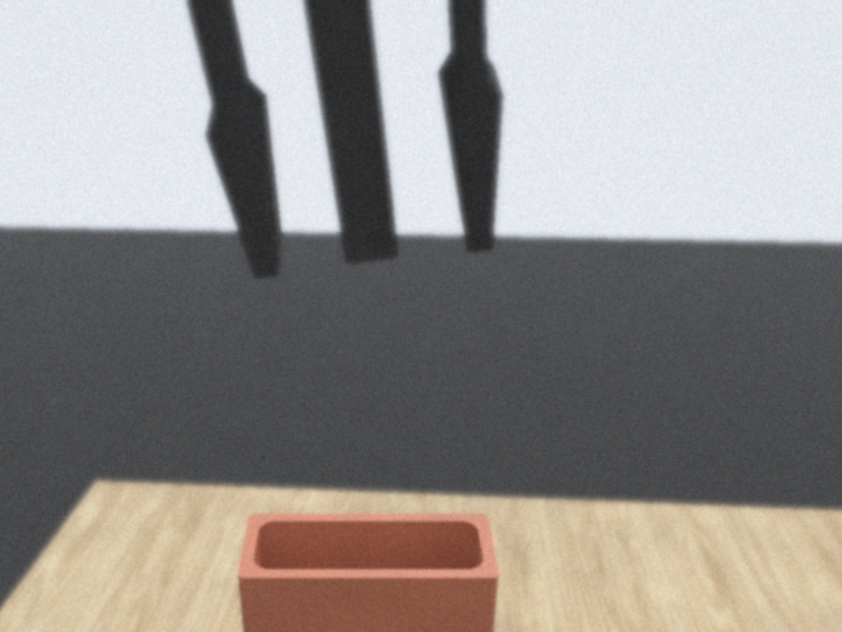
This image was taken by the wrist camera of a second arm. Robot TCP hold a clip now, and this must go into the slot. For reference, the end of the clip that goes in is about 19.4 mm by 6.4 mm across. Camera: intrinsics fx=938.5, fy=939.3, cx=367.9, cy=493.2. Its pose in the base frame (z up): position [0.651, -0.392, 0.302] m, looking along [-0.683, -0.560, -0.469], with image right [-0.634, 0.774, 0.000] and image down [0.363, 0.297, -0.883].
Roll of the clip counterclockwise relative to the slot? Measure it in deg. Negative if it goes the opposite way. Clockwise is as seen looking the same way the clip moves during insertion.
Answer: 0.7

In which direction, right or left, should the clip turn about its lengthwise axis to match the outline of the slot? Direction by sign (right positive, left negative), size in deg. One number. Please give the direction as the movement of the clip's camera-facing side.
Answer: -0.7

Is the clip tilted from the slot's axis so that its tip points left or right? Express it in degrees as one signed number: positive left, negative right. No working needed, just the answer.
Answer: -7.0

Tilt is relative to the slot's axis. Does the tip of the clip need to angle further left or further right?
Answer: Further left

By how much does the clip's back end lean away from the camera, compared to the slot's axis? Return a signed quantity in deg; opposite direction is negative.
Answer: -14.0

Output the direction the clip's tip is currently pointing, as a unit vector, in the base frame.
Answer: [-0.32, -0.10, -0.94]

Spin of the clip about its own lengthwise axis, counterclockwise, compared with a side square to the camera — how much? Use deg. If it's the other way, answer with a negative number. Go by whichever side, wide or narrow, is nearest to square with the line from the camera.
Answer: -2.5

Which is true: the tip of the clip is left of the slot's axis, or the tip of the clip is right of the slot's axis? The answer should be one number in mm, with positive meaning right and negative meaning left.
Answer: 0

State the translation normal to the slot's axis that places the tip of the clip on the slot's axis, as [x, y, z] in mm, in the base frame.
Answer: [-1.8, -1.8, 0.2]

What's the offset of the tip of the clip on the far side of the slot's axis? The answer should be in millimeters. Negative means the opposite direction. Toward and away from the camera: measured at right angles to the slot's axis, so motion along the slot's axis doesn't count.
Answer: -3

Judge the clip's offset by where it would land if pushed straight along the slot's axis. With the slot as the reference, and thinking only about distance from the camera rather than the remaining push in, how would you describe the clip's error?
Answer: Closer to the camera than the target

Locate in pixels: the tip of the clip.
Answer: (371, 241)

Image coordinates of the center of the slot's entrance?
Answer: (368, 544)

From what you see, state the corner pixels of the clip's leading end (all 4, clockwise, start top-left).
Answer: (257, 233), (484, 205), (494, 250), (253, 279)

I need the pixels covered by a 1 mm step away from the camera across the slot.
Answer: 6.2

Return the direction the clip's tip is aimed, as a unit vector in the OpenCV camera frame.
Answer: [0.12, 0.69, 0.72]

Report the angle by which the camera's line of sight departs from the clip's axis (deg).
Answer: 59.2

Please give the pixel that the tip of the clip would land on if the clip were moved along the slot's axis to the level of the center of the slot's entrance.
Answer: (370, 560)

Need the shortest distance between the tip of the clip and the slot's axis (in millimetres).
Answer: 3
